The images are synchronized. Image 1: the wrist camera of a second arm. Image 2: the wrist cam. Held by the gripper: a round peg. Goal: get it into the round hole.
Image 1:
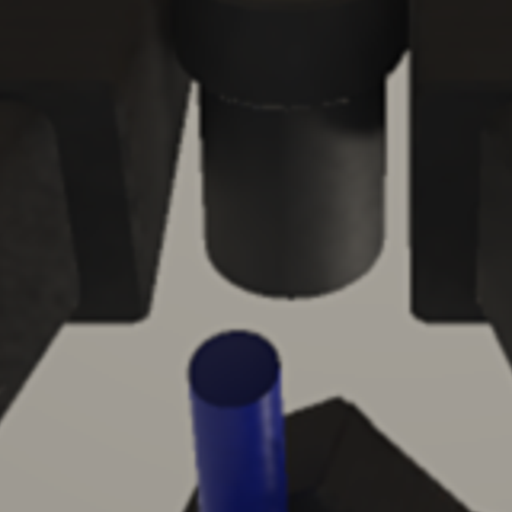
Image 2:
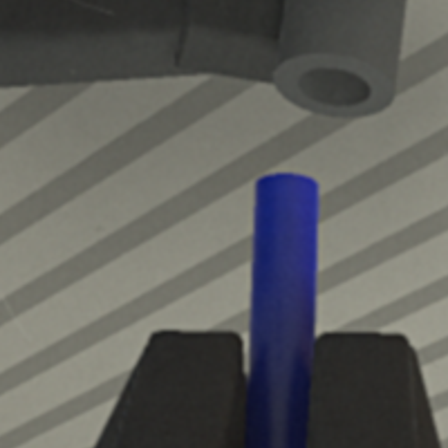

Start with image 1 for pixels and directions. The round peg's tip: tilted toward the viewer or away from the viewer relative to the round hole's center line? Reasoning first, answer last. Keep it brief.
Tip at (234, 367)
10 mm back along its center line: (239, 445)
If it were straight, that would be at (237, 457)
The difference has a component of 11.2 px away from the viewer
At about 9.67 px/mm, that's 11.2 / 9.67 = 1.2 mm
Its rear end leans asin(1.2 / 10) = 7° that way, so its tip points toward the viewer
Answer: Toward

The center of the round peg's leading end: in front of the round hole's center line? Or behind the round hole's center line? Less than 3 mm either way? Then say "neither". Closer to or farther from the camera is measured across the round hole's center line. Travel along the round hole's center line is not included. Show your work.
Image 1: tip at (234, 367), round hole at (295, 234)
Image 2: tip at (286, 185), round hole at (334, 87)
Let g be the gap along the axis, d the offset away from image 1's camera, and s the offset to the right in image 1
s ≈ -5.2 mm
In image 1 it looks 10.2 mm out along the axis: 0.76 g - 0.65 d - 0.02 s = 10.2
In image 2 it looks -3.8 mm across the axis (right is positive): 0.94 d + 0.34 s = -3.8
Solving: g = 11.4 mm, d = -2.2 mm
Answer: neither

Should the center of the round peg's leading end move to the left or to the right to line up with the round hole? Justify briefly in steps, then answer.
Tip at (234, 367), round hole at (295, 234)
Gap along the axis ≈ 11.3 mm
Pushed straight in, it lands at (230, 258)
Its miss has a component of 65.7 px to the left
Scale that way ≈ 12.75 px/mm
Offset = 65.7 / 12.75 = 5.2 mm
Answer: Right

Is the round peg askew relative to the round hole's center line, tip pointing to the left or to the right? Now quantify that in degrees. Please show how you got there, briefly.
Tip at (234, 367)
10 mm back along its center line: (239, 445)
If it were straight, that would be at (237, 457)
The difference has a component of 1.8 px to the right
At about 11.96 px/mm, that's 1.8 / 11.96 = 0.2 mm
Its rear end leans asin(0.2 / 10) = 1° that way, so its tip points to the left
Answer: 1° left

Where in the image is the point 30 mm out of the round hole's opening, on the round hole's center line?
(299, 504)

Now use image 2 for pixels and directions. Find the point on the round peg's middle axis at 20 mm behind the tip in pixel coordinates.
(281, 351)

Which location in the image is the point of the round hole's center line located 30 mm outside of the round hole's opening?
(298, 332)

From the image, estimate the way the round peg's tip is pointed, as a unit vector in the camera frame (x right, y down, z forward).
[0.01, -0.96, 0.27]

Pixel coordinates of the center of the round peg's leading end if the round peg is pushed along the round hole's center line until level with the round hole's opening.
(300, 99)

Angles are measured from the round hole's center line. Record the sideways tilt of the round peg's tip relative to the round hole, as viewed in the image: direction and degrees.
Left, 7°
